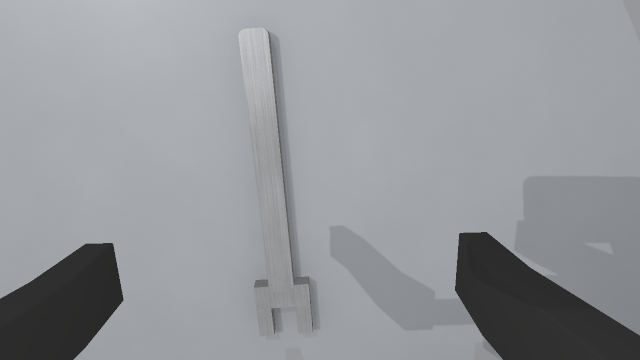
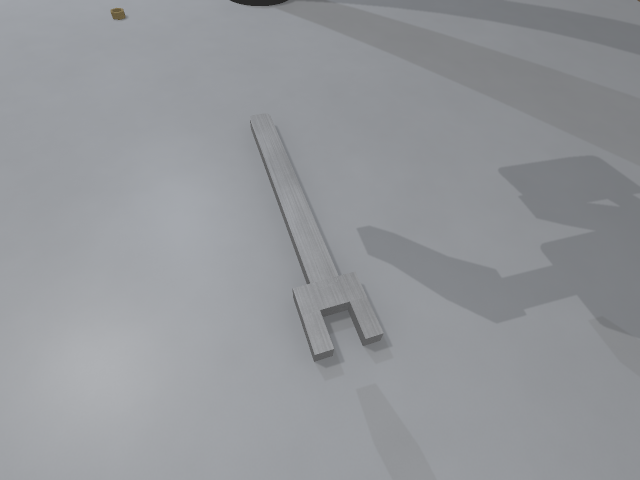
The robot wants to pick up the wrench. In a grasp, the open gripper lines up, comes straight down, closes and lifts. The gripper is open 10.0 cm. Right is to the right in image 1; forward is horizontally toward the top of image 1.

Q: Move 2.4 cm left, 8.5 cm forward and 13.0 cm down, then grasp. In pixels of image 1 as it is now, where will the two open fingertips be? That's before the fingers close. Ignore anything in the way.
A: (164, 12) and (348, 7)

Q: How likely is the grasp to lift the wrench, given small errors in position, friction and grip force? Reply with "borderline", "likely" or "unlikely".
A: unlikely

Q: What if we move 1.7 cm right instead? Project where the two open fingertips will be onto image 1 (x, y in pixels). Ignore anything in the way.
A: (176, 272) and (514, 262)

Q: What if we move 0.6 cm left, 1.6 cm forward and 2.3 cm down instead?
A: (126, 197) and (421, 188)
